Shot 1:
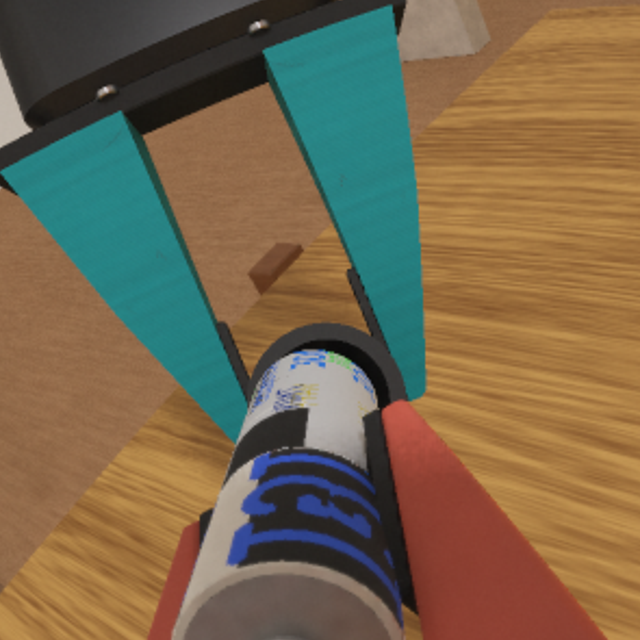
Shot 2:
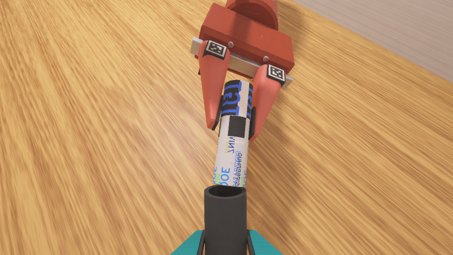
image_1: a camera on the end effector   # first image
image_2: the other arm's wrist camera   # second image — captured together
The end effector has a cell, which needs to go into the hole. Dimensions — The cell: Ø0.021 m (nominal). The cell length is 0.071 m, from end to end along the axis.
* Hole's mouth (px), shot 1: [326, 402]
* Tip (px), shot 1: [314, 410]
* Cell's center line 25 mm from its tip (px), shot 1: [308, 468]
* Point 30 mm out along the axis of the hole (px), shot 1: [325, 407]
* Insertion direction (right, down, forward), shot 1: [0.05, -0.15, 0.99]
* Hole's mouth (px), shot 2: [225, 190]
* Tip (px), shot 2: [228, 185]
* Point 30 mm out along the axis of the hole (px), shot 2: [224, 144]
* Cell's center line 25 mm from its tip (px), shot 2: [232, 147]
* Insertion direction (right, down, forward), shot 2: [0.01, 1.00, 0.03]
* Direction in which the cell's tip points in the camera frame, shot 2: [-0.11, 0.97, -0.23]
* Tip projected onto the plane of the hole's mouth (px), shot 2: [228, 190]
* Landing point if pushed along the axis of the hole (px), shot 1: [315, 409]
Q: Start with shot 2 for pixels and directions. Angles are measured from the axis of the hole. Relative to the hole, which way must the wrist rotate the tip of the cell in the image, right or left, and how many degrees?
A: Right, 7 degrees
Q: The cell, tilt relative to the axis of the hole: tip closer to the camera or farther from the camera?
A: Closer
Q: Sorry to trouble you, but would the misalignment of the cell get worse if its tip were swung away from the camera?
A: No
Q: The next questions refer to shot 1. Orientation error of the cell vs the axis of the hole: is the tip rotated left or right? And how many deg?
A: 1° right
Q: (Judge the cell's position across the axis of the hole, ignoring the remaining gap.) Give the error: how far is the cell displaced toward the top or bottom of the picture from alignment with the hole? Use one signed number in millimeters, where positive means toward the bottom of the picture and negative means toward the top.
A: +1.3 mm
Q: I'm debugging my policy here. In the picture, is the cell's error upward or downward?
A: Downward
